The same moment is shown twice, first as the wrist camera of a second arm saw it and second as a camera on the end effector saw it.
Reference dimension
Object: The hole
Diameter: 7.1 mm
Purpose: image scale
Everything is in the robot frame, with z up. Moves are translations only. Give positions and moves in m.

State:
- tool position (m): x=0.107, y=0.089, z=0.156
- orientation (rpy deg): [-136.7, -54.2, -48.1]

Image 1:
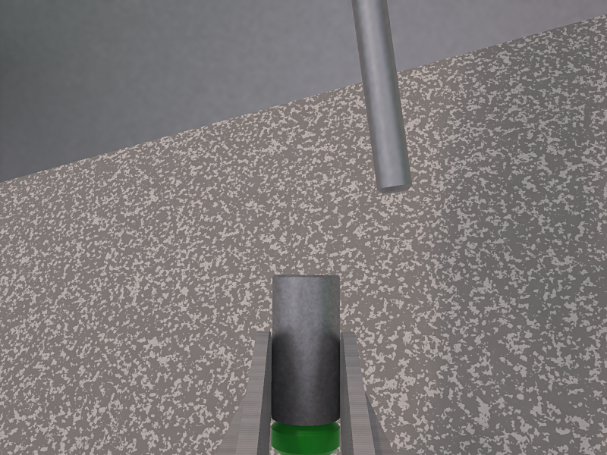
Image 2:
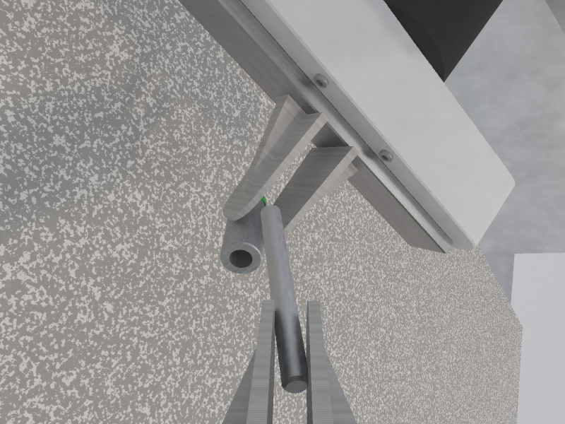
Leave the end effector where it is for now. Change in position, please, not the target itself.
x=0.000, y=0.000, z=0.000
